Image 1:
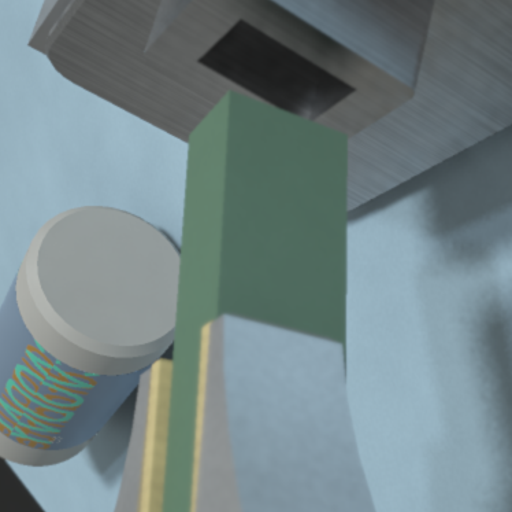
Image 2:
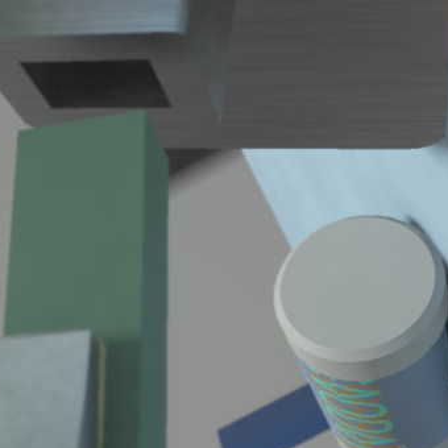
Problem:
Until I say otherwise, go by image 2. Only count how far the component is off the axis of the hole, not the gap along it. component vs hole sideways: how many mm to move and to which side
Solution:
0.9 mm, left
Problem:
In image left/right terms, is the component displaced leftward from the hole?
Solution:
No
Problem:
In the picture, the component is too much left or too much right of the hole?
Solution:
Too much right
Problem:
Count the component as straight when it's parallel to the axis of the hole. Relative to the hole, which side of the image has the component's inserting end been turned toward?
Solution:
Left
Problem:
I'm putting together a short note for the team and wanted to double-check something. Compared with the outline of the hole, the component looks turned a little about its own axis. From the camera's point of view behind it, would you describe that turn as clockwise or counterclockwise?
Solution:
Counterclockwise
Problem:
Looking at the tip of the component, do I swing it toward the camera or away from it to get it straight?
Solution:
Toward
